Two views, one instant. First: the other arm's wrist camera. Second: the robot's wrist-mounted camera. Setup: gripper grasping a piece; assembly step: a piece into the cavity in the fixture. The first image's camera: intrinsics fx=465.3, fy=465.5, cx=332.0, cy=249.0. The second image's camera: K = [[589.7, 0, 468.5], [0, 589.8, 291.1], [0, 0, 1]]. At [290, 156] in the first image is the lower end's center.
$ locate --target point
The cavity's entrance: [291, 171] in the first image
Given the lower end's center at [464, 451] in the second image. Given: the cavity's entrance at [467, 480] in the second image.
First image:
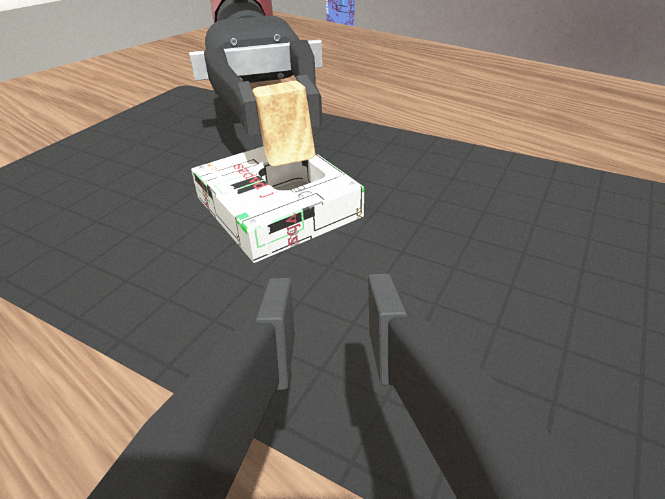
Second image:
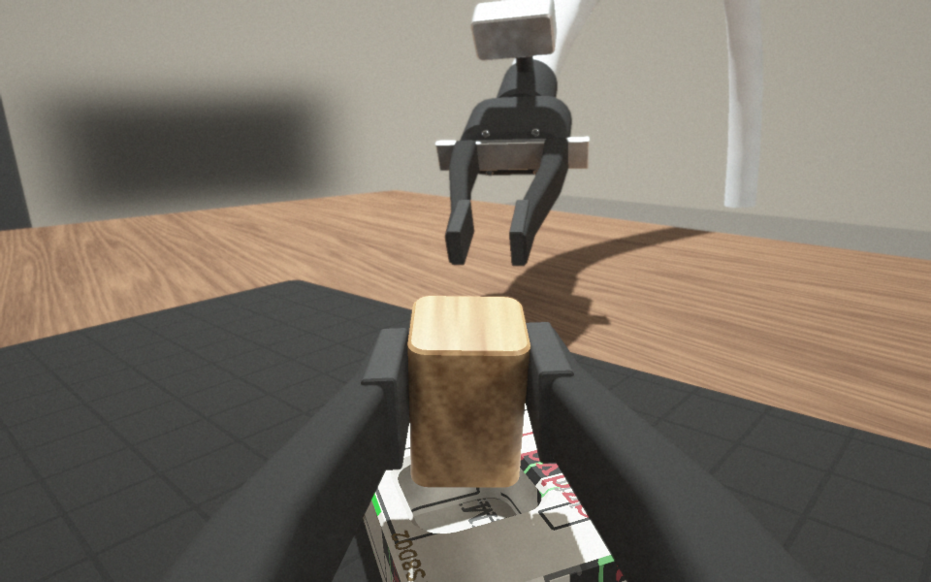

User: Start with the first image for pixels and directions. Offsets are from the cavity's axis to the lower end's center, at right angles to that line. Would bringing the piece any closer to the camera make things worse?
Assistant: No
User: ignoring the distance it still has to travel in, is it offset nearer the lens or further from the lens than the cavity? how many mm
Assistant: further from the lens, 1 mm
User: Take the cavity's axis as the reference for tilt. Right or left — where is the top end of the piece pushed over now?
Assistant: It is pushed over to the left.
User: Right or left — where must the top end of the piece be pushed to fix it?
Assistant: It must be pushed to the right.
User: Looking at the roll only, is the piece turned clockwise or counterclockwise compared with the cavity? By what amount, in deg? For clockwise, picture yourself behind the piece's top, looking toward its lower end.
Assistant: Clockwise, 19°
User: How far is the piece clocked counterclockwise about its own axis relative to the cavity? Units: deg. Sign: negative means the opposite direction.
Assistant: -19
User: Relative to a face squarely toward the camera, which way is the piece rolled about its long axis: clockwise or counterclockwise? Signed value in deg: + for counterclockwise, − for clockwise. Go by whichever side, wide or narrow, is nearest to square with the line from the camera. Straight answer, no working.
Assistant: 7
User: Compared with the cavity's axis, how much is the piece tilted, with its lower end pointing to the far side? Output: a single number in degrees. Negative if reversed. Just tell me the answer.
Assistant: -10
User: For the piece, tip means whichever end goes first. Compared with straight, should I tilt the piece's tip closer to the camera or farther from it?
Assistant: Farther from the camera.
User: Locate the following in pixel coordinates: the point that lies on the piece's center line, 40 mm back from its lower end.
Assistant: [279, 93]
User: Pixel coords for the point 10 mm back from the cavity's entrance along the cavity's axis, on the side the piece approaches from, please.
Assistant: [290, 157]
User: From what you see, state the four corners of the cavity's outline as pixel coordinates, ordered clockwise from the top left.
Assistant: [253, 168], [300, 152], [330, 174], [280, 192]
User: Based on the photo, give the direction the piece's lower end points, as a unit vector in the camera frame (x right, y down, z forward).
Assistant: [0.13, 0.86, 0.49]
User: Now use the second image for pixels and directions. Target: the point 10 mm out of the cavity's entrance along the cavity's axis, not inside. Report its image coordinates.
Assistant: [465, 450]
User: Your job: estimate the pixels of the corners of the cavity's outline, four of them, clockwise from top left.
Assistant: [391, 462], [499, 438], [552, 500], [424, 535]
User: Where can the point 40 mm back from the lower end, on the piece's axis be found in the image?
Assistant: [468, 333]
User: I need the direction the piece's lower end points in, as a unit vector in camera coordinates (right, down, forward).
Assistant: [-0.03, 0.89, 0.45]
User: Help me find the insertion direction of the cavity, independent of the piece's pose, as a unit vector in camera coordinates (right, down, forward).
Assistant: [0.04, 0.96, 0.27]
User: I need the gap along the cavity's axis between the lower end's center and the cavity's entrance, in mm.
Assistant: 10 mm
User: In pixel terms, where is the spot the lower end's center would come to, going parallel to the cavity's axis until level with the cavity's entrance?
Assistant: [465, 482]
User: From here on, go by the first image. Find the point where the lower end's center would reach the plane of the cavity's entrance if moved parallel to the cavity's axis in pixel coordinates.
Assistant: [291, 170]
